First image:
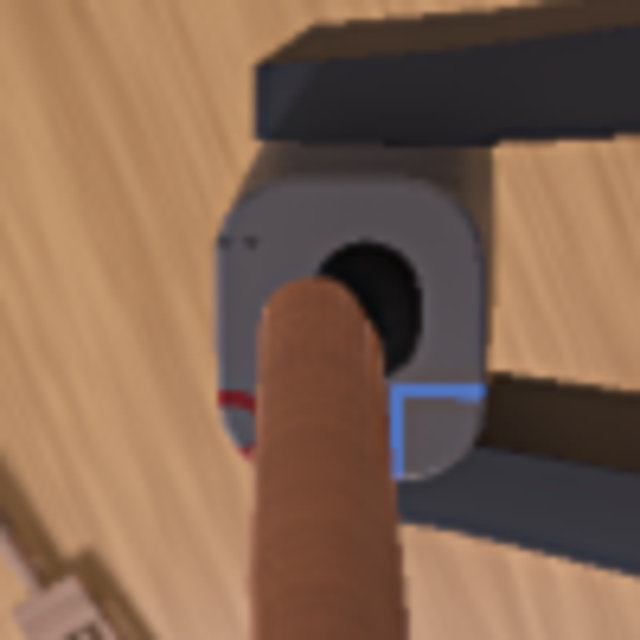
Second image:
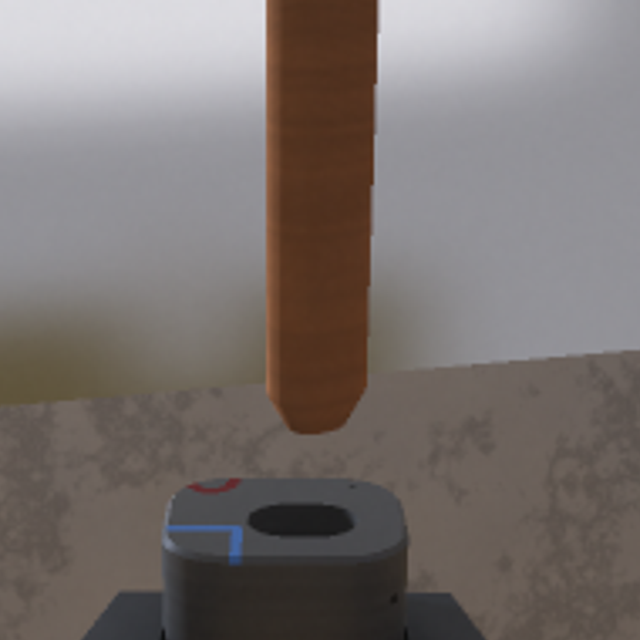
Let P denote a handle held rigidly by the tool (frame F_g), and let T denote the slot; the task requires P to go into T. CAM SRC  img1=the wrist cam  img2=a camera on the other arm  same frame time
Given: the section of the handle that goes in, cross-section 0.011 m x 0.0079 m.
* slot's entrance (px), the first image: (367, 310)
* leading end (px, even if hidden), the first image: (321, 328)
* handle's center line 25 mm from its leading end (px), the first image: (324, 427)
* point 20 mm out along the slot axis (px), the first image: (349, 382)
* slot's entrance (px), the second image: (302, 520)
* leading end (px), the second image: (316, 423)
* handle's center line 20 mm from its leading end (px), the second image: (318, 243)
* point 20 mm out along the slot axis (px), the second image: (304, 341)
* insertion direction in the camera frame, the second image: [-0.01, 0.92, 0.39]
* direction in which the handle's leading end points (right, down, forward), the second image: [-0.01, 0.88, 0.47]
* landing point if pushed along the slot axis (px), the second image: (314, 509)
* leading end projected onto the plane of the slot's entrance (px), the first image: (331, 294)
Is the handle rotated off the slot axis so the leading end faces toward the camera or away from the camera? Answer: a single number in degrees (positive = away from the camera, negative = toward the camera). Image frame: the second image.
5
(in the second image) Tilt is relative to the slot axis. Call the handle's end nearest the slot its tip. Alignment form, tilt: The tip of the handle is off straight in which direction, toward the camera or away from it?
The tip is off straight by 5° away from the camera.
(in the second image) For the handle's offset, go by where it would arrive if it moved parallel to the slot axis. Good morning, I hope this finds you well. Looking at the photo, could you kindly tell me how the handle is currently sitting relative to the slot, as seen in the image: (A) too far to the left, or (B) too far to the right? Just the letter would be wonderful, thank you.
B
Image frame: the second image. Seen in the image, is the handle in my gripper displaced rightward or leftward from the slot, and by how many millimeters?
Rightward, 1.3 mm
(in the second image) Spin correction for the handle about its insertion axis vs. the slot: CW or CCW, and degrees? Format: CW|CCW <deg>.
CW 30
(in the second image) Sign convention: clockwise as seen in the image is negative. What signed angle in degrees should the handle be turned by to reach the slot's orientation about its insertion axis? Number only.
-30
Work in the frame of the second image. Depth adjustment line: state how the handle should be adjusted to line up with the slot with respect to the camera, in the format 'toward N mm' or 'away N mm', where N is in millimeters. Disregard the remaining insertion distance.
toward 3.0 mm
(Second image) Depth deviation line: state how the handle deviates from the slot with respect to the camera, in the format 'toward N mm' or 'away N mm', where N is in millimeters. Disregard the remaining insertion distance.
away 3.0 mm
